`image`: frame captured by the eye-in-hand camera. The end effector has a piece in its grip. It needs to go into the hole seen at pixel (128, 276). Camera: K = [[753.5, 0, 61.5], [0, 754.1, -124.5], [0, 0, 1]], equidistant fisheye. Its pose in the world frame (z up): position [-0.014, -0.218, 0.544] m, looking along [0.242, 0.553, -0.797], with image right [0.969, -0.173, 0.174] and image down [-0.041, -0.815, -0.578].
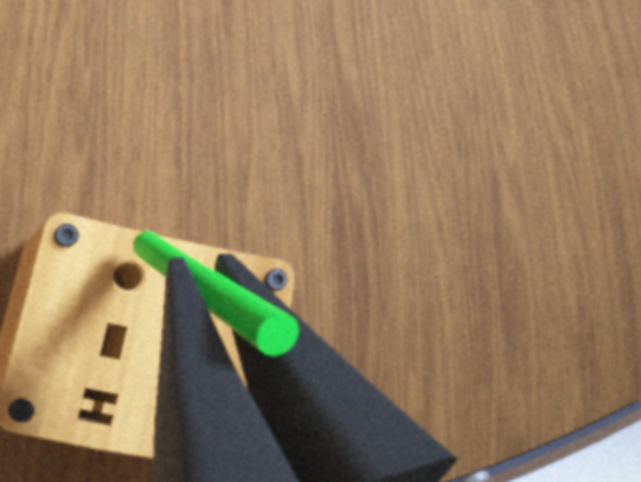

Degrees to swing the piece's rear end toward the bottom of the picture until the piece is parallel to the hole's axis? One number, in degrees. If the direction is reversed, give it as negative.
-18
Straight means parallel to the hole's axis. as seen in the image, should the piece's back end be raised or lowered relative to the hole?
it should be raised.
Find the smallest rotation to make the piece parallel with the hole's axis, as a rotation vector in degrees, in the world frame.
[-20, 3, 0]
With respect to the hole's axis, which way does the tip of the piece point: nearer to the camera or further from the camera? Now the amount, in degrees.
further, 8°
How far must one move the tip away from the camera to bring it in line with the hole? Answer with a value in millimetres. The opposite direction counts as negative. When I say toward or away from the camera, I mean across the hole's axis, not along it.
-4.3
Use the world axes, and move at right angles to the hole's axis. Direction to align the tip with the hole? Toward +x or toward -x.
-x
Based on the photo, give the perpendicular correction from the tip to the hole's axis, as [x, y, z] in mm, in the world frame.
[-3.0, -5.9, 0.0]
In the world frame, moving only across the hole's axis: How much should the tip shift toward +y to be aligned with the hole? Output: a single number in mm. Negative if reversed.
-5.9
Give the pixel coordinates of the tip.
(146, 244)
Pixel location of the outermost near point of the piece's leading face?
(133, 250)
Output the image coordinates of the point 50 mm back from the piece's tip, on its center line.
(229, 302)
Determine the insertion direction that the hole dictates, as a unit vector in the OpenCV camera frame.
[-0.17, 0.58, 0.80]
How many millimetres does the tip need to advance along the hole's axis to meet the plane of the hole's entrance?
9.2 mm
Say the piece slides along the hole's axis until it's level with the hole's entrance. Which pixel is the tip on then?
(135, 250)
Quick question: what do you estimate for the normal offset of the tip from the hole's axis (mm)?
6.7 mm
